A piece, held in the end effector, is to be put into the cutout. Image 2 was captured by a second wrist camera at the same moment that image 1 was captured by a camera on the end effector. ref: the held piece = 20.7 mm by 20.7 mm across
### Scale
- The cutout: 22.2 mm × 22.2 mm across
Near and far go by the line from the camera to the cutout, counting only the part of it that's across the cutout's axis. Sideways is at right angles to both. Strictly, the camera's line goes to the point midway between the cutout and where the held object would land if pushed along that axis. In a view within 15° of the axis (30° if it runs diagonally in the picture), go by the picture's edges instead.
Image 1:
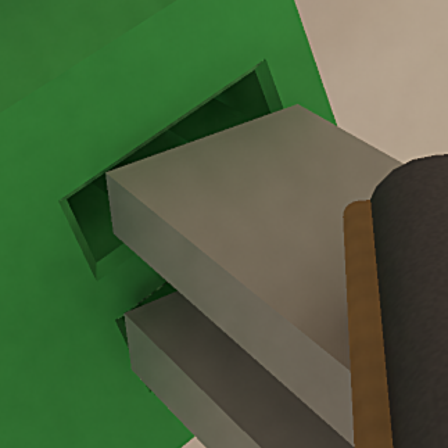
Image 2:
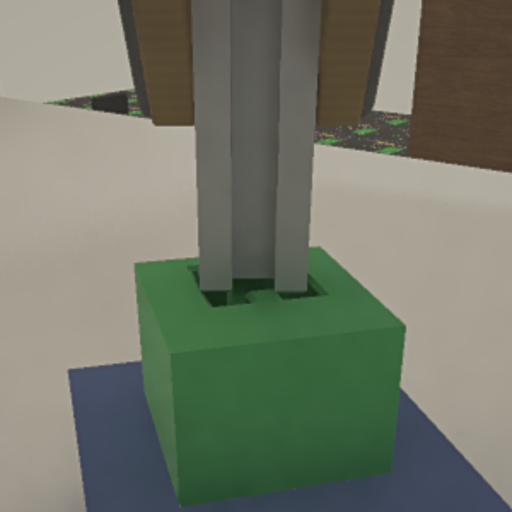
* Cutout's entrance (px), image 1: [207, 226]
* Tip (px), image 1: [212, 232]
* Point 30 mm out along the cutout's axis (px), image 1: [418, 369]
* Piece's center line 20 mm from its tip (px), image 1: [337, 329]
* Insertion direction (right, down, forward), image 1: [-0.56, -0.21, 0.80]
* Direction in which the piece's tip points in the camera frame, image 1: [-0.52, -0.23, 0.82]
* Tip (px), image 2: [253, 273]
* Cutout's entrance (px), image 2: [254, 279]
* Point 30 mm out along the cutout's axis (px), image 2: [254, 127]
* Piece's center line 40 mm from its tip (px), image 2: [255, 61]
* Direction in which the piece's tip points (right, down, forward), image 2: [-0.01, 0.84, 0.54]
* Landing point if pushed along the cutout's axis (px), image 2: [253, 280]
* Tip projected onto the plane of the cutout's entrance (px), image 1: [202, 226]
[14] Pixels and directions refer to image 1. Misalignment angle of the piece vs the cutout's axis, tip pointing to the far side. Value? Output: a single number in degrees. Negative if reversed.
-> +1
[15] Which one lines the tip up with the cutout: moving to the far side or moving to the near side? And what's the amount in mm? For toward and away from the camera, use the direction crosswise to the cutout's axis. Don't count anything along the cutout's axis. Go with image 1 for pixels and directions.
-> Far side, 1 mm
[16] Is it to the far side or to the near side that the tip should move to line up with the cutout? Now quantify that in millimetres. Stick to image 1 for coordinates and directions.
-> Far side, 1 mm
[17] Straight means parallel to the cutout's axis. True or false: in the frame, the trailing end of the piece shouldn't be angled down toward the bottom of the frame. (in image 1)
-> True
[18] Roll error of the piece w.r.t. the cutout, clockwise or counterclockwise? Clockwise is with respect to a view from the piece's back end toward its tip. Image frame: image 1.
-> Clockwise
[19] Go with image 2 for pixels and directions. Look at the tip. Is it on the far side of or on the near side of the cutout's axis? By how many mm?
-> Near side, 1 mm
